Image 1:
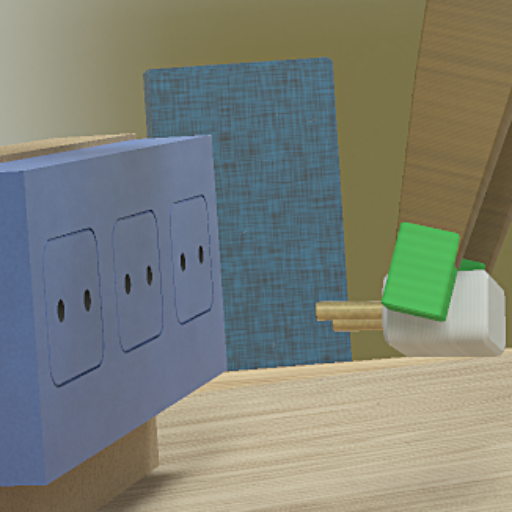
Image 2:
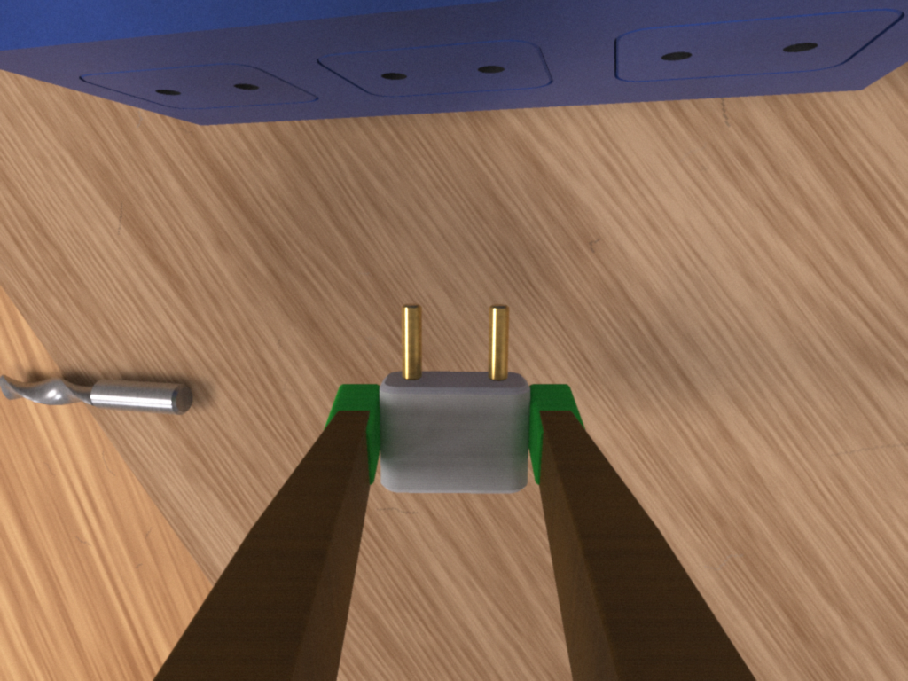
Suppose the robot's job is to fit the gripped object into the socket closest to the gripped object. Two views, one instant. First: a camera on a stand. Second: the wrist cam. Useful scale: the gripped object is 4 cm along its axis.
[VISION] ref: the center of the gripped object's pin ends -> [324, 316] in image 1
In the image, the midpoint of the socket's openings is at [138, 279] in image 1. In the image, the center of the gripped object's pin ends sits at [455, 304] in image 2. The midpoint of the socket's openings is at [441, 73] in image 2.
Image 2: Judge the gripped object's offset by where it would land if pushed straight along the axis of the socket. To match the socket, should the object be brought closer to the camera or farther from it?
Closer

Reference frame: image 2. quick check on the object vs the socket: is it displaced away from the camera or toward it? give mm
away from the camera, 10.1 mm

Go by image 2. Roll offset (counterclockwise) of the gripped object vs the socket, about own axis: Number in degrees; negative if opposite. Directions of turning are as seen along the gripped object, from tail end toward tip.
-15

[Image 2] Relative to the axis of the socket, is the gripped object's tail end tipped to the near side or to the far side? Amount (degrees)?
1° to the far side
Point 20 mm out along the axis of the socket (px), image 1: [219, 276]
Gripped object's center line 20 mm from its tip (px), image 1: [409, 315]
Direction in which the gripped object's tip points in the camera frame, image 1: [-0.95, 0.03, 0.30]
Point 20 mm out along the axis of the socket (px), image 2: [441, 182]
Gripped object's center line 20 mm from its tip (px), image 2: [454, 394]
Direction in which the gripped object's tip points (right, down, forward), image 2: [0.01, -0.98, -0.18]
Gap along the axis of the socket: 44.8 mm
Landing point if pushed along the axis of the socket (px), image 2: [456, 86]
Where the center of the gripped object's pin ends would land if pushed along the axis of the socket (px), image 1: [141, 322]

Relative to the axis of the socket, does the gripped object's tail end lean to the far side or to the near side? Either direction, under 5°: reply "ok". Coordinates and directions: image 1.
ok
